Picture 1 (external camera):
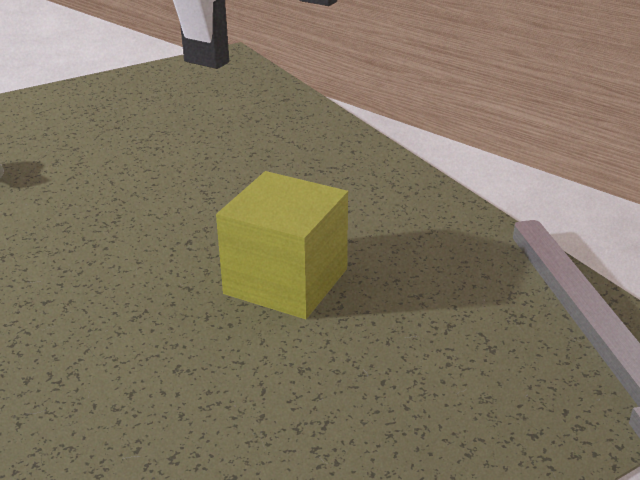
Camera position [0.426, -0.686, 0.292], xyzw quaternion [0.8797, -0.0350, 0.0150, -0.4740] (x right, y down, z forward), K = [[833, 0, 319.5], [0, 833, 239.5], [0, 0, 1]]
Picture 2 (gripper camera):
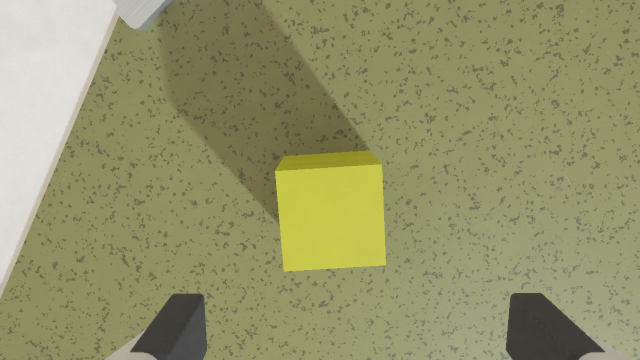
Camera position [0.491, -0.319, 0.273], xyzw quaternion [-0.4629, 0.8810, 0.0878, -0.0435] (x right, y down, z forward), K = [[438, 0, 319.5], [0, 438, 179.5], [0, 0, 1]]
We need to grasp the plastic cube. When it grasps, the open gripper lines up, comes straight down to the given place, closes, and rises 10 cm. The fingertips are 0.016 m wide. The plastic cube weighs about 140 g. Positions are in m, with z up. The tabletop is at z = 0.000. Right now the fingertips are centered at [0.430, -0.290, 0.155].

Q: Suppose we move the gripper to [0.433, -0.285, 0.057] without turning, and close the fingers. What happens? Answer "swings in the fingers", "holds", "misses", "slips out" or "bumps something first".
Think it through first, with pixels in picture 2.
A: Open fingertips: [244, 224] and [418, 223]
Their height above the table: 0.057 m
Way in: clear.
Between the pads: nothing. They close 0.003 m short of it.
Answer: misses
